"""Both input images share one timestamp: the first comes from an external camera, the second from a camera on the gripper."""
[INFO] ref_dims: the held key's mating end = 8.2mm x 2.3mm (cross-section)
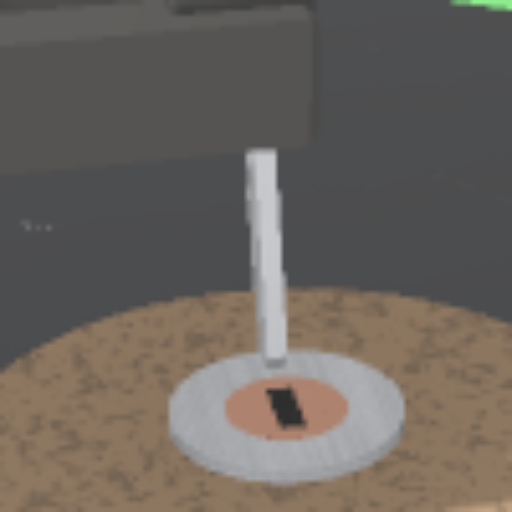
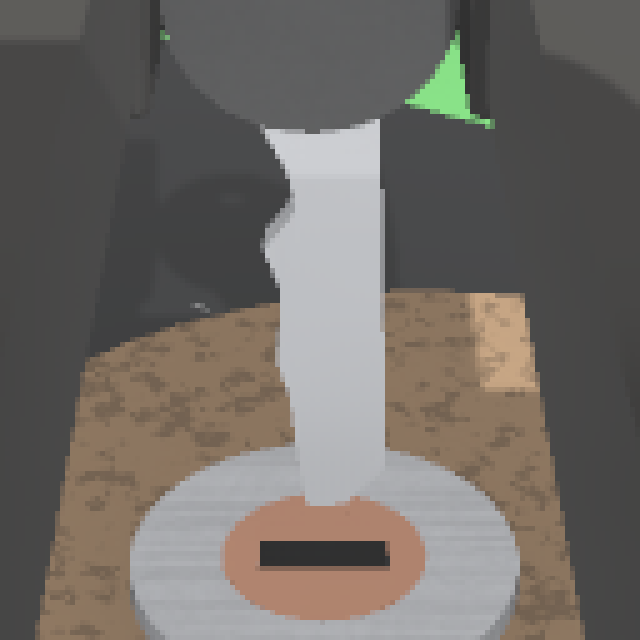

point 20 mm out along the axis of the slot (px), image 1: (283, 253)
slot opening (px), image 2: (323, 554)
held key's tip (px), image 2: (325, 494)
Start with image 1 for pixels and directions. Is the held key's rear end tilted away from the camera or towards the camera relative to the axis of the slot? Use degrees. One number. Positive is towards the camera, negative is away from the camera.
-0.8
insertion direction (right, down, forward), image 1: [0.05, 0.88, 0.48]
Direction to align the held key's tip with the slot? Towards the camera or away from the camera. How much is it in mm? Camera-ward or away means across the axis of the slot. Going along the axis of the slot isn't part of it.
away, 0.4 mm
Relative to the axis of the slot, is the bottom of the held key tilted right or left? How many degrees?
right, 2.2 degrees
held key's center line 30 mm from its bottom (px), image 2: (313, 104)
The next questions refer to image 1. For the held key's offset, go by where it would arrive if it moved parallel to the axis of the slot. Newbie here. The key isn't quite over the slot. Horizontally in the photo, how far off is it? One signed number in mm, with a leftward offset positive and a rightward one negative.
+1.5 mm
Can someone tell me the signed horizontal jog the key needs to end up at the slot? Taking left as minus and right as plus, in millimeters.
+1.5 mm
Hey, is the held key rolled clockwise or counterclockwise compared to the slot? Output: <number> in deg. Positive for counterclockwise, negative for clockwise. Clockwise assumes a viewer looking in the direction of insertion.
0.0
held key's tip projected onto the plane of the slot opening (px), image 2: (326, 568)
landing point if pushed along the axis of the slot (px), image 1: (273, 410)
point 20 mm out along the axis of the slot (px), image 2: (322, 305)
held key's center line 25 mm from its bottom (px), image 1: (259, 165)
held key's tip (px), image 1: (272, 363)
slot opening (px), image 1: (286, 408)
